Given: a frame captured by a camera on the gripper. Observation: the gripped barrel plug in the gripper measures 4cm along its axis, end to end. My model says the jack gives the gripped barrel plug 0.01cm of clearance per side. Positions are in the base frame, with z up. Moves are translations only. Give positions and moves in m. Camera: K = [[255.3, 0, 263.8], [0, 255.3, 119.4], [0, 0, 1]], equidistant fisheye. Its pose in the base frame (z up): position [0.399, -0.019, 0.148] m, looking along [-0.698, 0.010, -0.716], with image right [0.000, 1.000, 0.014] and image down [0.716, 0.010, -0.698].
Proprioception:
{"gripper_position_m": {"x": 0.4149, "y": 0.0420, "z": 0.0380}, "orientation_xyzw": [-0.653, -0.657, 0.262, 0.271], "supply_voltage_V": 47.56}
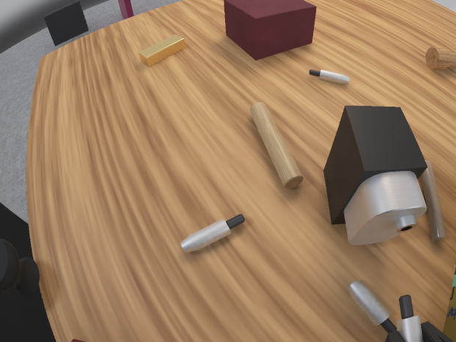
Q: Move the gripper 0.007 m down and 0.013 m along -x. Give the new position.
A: {"x": 0.4019, "y": 0.0420, "z": 0.0310}

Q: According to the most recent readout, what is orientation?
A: [-0.653, -0.657, 0.262, 0.271]
